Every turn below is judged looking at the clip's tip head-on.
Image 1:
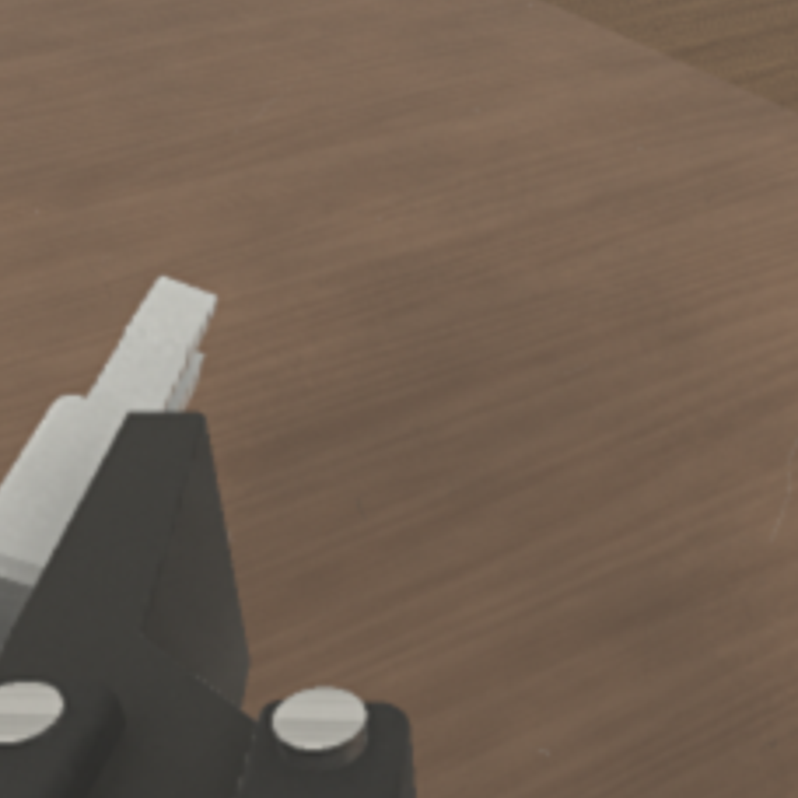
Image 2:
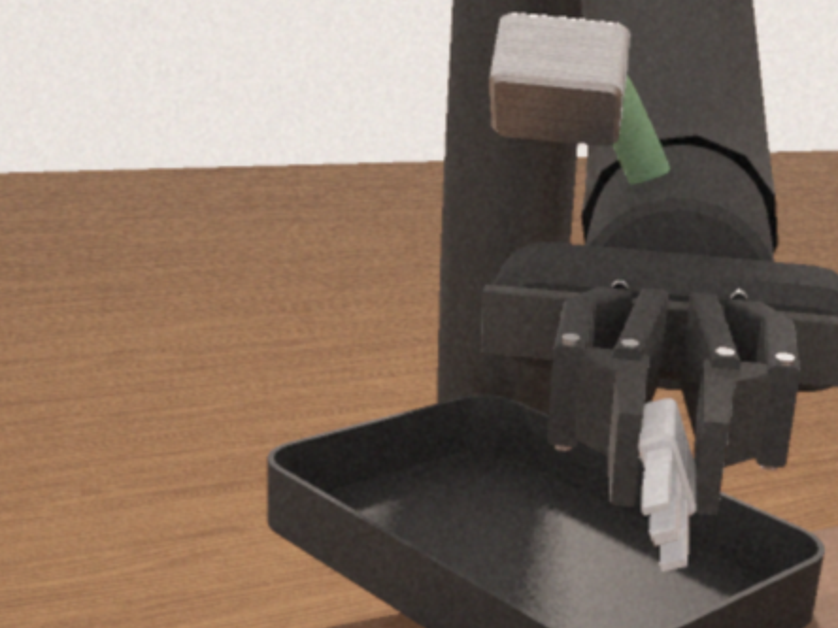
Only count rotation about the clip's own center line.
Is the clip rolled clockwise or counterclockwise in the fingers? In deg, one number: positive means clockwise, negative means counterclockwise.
-21
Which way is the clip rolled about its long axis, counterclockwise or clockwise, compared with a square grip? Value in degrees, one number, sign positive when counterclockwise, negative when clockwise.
21
